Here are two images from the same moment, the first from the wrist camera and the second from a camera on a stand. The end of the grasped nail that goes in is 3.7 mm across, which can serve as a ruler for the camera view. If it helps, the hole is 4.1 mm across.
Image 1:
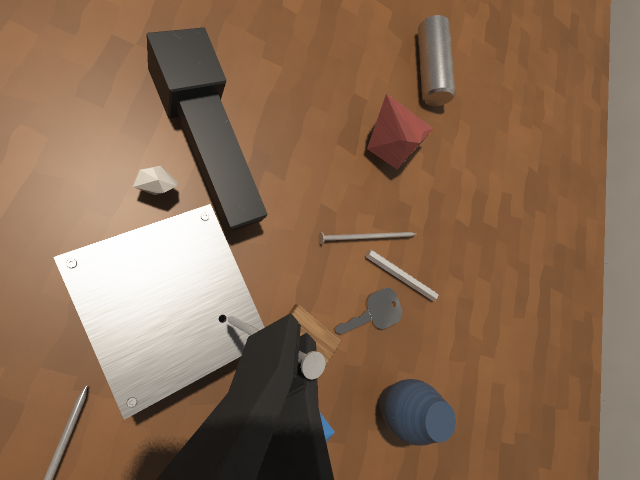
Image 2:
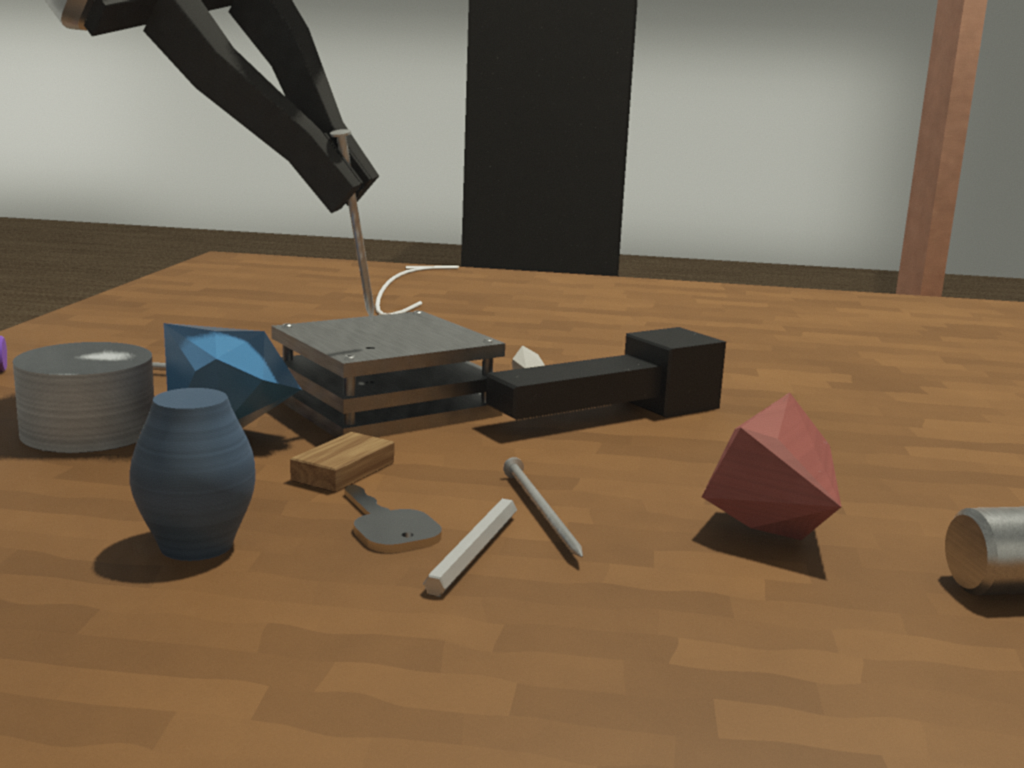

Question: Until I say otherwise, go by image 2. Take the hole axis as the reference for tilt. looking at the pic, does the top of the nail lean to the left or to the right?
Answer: left

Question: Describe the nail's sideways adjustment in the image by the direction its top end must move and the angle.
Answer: Right, 9.1°

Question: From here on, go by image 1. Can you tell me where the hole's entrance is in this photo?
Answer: (222, 318)

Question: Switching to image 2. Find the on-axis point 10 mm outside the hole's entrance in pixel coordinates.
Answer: (370, 325)

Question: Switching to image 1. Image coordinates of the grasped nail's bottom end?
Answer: (227, 317)

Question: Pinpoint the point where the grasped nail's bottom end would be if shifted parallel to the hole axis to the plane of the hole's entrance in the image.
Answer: (223, 317)

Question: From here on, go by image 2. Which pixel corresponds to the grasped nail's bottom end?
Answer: (372, 320)

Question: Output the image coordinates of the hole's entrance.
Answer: (370, 348)

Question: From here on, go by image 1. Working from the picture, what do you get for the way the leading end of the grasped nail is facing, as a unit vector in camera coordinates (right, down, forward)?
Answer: [-0.53, 0.01, 0.85]

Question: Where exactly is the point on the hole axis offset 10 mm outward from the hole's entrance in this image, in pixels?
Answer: (225, 319)

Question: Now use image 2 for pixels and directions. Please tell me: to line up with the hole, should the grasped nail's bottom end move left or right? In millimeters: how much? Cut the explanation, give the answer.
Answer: 0.7 mm left

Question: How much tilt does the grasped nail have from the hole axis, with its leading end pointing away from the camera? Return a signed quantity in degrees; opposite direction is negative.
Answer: 9.9

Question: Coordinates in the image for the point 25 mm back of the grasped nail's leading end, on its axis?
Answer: (362, 265)

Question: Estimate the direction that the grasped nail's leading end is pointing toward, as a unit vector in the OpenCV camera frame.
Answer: [0.10, 0.89, 0.45]

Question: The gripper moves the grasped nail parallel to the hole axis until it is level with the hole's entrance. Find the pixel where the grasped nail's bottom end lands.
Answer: (371, 348)

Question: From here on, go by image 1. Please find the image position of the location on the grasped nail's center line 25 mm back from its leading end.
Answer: (246, 328)

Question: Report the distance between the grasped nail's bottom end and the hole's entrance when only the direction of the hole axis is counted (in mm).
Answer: 12.3
